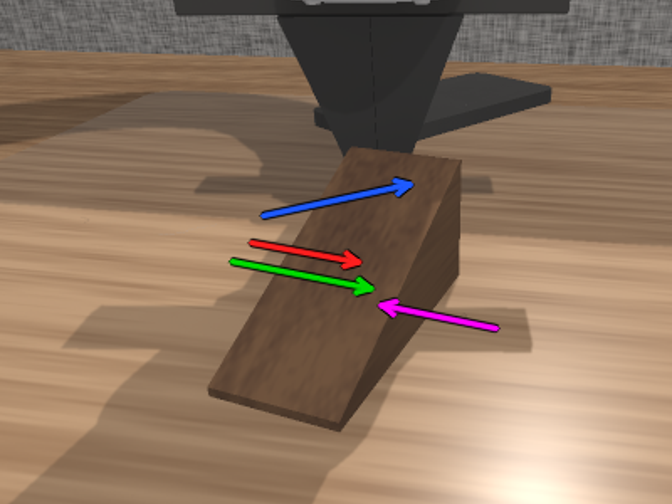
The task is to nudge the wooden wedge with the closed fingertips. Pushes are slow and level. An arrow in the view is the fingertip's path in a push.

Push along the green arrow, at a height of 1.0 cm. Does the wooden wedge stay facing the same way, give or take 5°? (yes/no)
no
